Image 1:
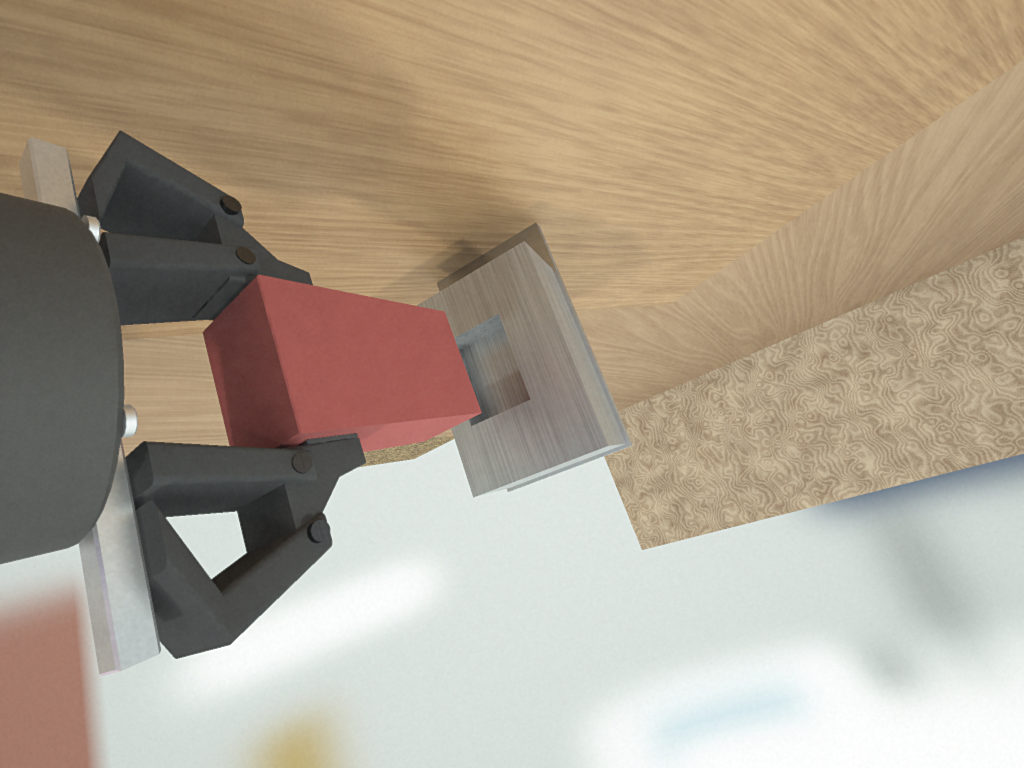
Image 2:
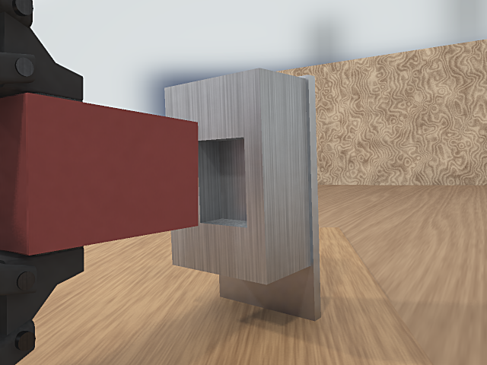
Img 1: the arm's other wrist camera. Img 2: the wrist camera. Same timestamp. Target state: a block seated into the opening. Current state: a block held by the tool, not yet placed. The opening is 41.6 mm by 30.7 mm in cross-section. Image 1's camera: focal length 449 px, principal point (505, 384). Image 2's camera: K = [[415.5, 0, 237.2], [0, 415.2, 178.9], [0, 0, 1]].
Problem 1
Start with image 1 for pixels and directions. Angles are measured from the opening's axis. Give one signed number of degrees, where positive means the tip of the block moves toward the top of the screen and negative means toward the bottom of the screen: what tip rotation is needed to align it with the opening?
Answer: -8

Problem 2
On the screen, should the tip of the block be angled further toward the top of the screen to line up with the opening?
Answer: No

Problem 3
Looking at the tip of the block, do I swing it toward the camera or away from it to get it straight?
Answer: Away

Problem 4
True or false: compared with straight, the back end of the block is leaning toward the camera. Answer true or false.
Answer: false

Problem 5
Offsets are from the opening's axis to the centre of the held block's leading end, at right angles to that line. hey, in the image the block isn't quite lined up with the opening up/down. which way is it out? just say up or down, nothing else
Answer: down
